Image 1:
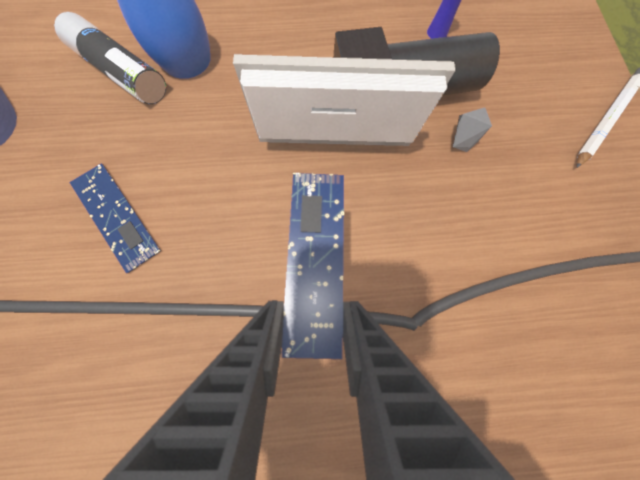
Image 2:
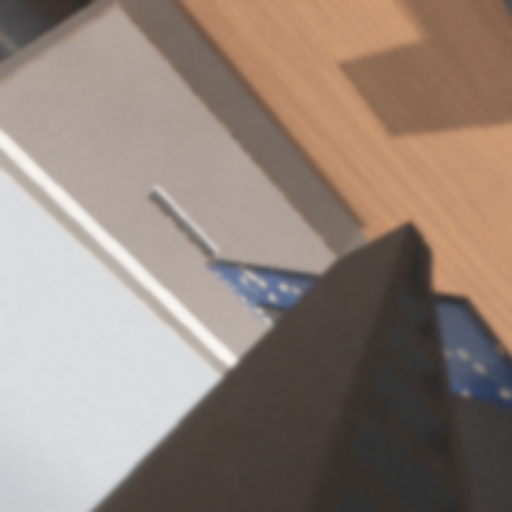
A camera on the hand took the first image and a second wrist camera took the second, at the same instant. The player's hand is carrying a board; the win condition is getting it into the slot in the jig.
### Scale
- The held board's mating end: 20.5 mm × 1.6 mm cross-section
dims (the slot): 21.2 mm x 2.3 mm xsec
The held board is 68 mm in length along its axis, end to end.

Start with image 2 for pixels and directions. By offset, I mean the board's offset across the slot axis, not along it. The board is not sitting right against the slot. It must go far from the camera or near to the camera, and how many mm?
Far from the camera, by 1.2 mm.
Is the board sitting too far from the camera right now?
No
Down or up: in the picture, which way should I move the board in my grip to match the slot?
up
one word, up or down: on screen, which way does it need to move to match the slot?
up
